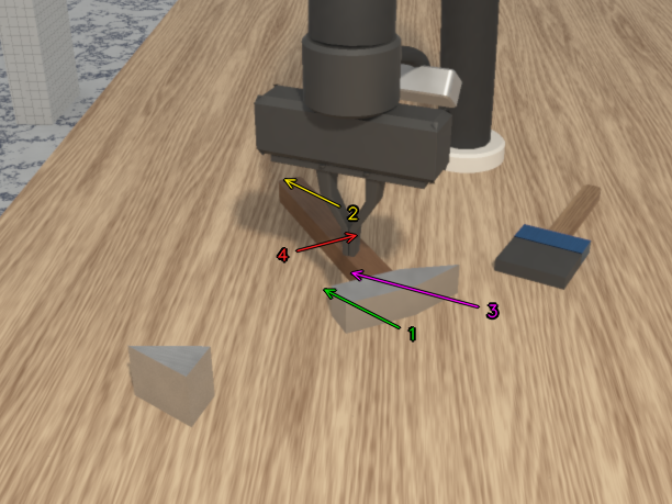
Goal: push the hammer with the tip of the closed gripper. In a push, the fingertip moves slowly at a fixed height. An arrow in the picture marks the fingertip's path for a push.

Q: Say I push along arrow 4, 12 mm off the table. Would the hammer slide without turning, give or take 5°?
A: No

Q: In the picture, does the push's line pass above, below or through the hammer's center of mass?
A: Above it

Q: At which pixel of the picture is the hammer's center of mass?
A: (381, 289)

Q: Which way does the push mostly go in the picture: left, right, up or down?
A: right

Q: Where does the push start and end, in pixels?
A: From (297, 250) to (355, 235)
